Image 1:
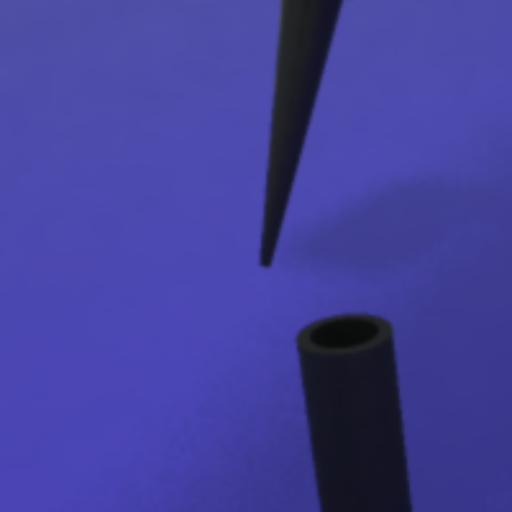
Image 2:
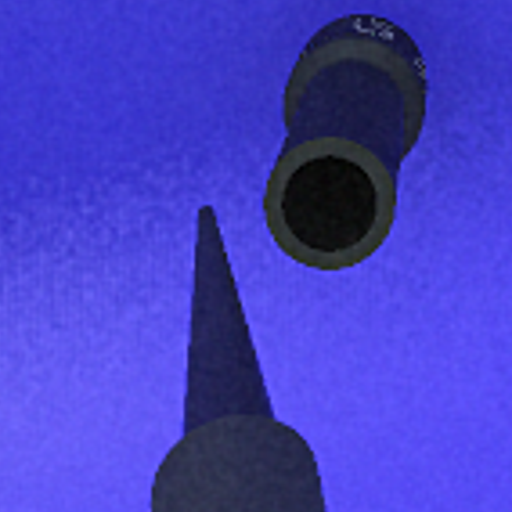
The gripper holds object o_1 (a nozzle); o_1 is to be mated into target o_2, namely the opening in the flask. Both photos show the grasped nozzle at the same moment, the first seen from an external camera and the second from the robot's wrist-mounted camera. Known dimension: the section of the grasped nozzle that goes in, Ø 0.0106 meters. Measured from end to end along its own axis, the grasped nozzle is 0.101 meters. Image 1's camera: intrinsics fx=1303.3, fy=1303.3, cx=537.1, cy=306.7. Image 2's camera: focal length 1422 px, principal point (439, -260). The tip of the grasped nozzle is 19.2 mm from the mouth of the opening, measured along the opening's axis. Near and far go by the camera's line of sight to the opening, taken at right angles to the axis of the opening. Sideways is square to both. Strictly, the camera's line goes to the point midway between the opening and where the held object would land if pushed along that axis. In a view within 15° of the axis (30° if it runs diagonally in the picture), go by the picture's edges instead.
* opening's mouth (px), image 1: (344, 333)
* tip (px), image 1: (265, 265)
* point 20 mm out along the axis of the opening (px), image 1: (332, 237)
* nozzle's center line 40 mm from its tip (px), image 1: (303, 48)
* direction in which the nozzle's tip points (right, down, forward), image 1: [-0.23, 0.92, 0.31]
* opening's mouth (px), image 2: (329, 203)
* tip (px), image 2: (205, 213)
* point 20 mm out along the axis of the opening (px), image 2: (317, 252)
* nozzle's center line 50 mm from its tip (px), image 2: (234, 480)
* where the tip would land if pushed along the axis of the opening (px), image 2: (228, 170)
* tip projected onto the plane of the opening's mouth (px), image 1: (279, 359)

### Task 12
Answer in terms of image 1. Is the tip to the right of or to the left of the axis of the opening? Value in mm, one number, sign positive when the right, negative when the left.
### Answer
-13

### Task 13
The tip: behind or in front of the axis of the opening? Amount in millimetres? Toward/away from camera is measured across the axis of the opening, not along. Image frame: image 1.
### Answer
in front, 8 mm

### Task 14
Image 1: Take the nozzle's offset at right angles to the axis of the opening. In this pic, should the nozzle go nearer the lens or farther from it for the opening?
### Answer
Farther

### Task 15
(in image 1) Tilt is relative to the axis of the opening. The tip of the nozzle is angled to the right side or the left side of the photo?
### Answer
It is angled to the left side.

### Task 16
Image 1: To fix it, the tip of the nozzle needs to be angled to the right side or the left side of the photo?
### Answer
It needs to be angled to the right side.
